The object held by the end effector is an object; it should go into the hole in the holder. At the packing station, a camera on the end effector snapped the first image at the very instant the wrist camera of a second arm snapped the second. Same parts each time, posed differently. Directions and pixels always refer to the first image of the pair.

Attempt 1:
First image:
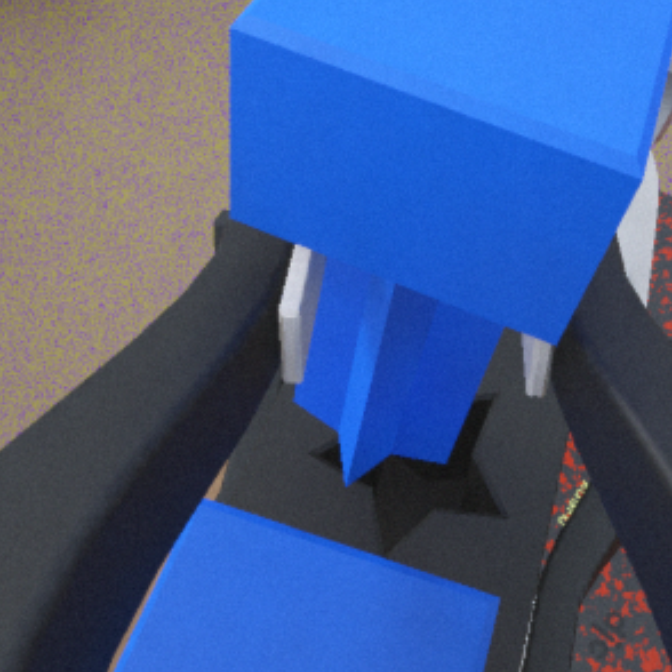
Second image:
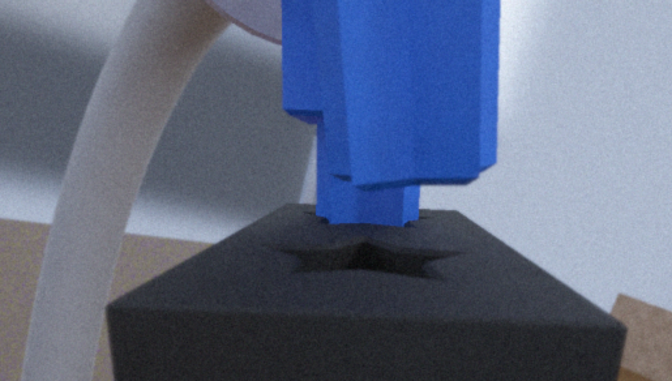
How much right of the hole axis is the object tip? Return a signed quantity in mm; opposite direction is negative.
-6

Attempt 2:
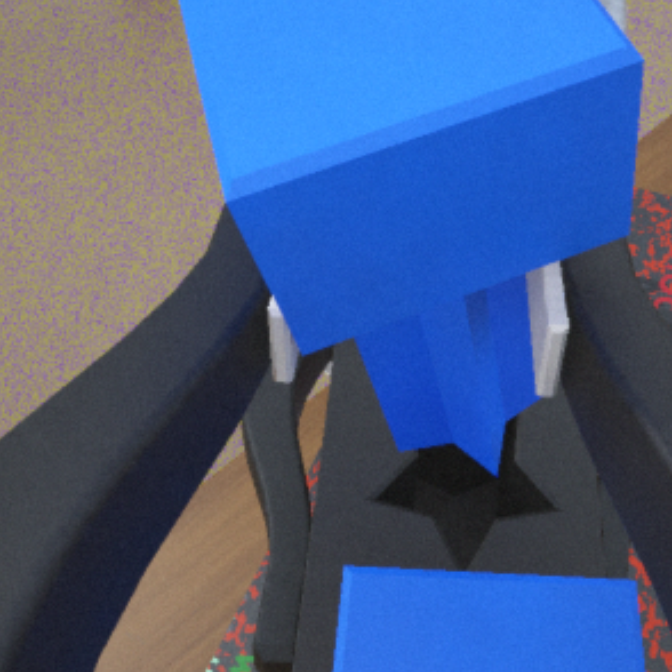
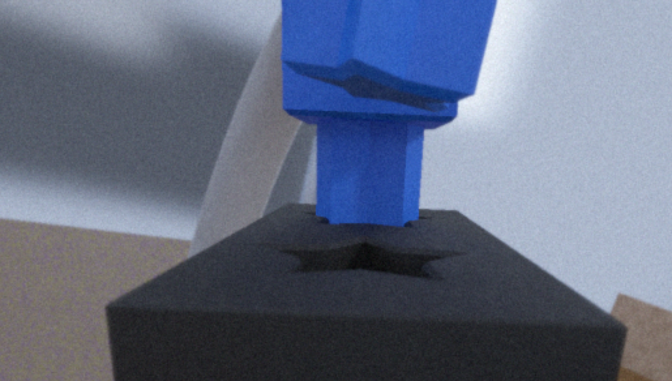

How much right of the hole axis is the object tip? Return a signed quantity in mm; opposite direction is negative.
-2
